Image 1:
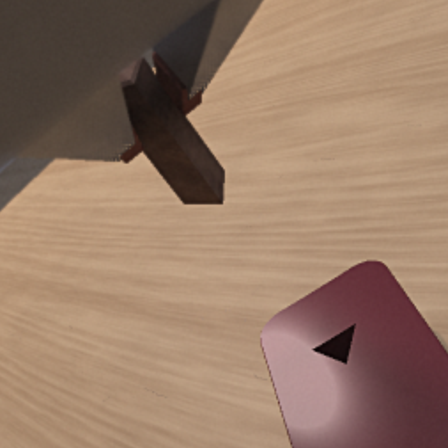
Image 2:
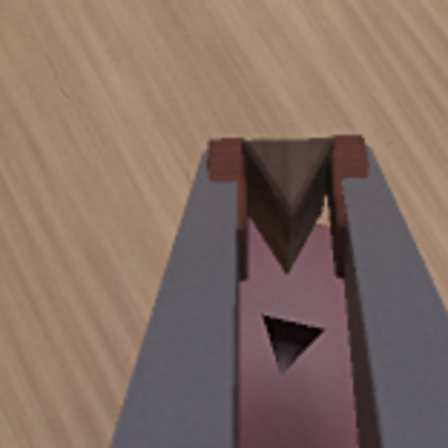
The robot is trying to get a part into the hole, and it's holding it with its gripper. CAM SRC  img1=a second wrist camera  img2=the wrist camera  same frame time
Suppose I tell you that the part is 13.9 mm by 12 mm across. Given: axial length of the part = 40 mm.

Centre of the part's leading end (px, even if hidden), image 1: (212, 195)
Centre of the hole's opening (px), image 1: (337, 345)
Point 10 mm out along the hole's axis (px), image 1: (323, 325)
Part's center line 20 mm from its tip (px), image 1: (169, 137)
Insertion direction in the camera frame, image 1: [0.54, 0.79, 0.29]
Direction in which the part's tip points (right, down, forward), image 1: [0.52, 0.75, 0.41]
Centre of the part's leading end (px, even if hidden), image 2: (285, 234)
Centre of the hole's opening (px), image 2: (289, 339)
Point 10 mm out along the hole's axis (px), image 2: (291, 327)
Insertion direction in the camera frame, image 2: [-0.02, 0.37, 0.93]
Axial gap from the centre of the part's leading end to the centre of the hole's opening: 65 mm
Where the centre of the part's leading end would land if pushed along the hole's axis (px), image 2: (273, 333)
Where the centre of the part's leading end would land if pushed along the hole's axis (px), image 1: (325, 351)

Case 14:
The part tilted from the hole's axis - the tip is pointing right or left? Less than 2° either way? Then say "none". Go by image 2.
none

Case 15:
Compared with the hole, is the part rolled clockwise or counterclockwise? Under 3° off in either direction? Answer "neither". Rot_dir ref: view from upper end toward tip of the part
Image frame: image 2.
Counterclockwise

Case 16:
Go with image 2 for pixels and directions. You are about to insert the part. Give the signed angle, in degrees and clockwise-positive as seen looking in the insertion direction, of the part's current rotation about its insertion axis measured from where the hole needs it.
-15°

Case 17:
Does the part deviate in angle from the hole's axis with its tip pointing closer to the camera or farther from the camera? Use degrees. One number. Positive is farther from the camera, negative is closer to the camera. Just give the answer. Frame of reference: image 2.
7

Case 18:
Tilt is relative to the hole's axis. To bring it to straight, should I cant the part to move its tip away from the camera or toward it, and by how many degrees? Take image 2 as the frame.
Tip toward the camera, 7°
